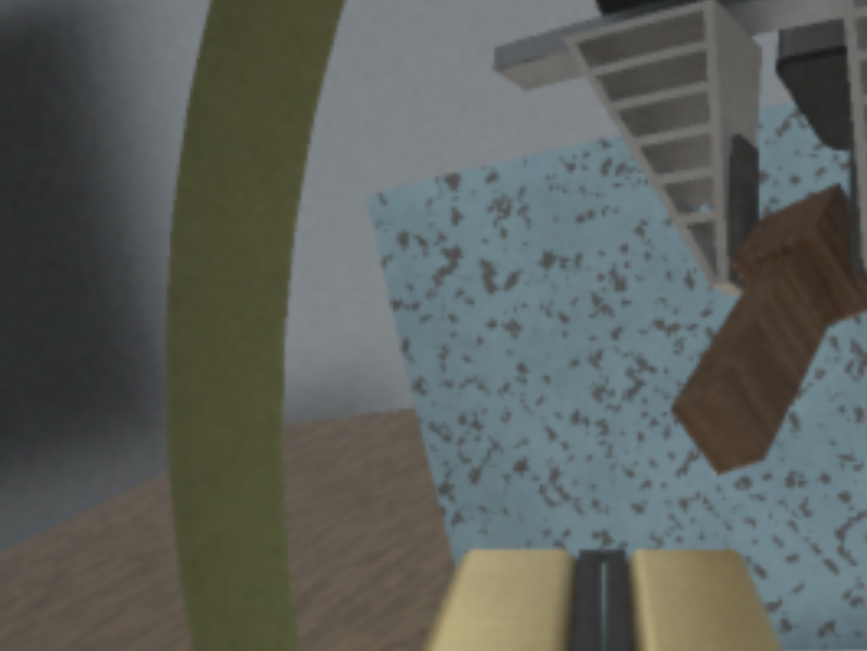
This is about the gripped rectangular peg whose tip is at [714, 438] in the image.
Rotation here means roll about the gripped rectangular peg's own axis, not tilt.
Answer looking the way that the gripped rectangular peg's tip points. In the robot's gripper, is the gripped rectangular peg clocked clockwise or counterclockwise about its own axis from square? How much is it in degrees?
16° clockwise
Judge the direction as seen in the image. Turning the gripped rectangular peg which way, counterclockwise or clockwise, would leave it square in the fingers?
clockwise
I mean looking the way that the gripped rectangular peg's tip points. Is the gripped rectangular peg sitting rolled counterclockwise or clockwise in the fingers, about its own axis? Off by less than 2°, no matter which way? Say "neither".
clockwise
